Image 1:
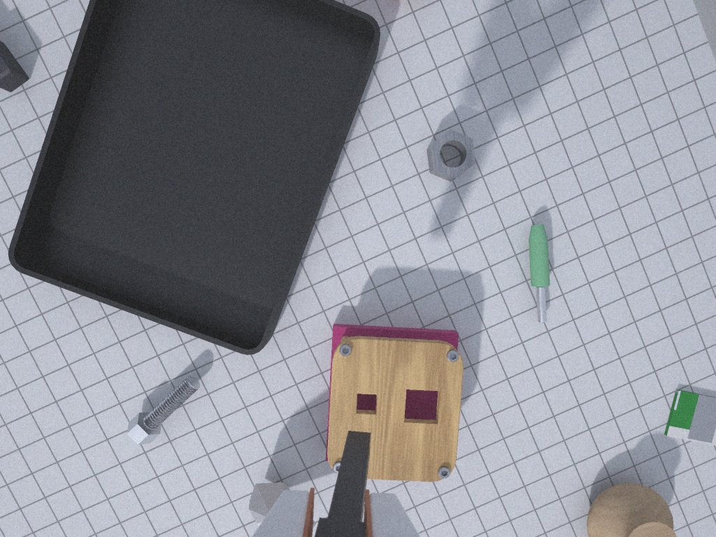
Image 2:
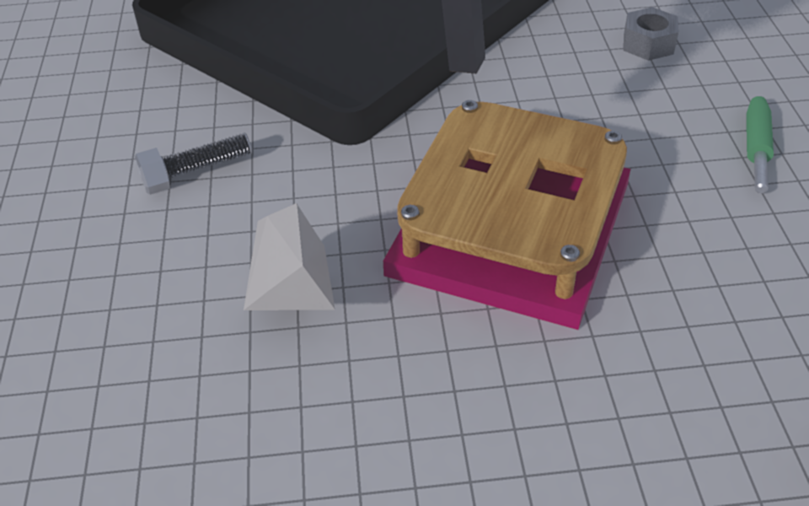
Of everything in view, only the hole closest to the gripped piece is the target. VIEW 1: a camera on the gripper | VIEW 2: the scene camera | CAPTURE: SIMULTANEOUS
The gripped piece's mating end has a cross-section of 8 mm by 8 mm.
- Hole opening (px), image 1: (366, 404)
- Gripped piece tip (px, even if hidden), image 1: (359, 441)
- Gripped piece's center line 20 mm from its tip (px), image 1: (353, 474)
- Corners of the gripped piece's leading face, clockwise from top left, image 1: (349, 431), (369, 433), (368, 452), (349, 450)
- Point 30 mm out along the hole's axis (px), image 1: (370, 437)
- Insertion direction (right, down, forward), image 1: [-0.02, -0.07, 1.00]
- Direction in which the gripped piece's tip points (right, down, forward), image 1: [0.09, -0.07, 0.99]
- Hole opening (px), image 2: (478, 160)
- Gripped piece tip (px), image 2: (467, 65)
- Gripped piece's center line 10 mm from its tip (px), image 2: (464, 34)
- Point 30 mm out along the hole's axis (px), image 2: (481, 79)
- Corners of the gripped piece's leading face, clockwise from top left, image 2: (459, 57), (483, 60), (475, 74), (451, 71)
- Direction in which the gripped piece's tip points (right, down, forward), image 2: [0.13, 0.71, 0.69]
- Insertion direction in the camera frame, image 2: [0.03, 0.69, 0.72]
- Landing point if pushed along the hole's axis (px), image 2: (465, 157)
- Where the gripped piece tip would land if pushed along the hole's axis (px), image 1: (357, 403)
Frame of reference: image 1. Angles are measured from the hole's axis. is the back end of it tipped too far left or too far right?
left
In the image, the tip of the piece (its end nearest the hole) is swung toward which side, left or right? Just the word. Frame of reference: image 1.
right
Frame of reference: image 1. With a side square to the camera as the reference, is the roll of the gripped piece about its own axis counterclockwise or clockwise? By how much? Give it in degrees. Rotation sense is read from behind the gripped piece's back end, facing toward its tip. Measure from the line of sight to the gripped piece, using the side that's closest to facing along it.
6.7° counterclockwise
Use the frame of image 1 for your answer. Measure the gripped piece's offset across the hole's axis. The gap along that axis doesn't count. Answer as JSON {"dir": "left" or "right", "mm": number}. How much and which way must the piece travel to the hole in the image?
{"dir": "right", "mm": 4.1}
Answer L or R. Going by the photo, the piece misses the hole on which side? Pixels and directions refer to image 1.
L
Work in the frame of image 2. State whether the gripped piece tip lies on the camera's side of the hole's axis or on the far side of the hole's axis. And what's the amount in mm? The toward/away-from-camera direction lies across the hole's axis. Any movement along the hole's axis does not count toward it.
1.2 mm to the far side
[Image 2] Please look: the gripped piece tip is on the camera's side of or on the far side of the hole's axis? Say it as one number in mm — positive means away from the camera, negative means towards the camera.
1.2
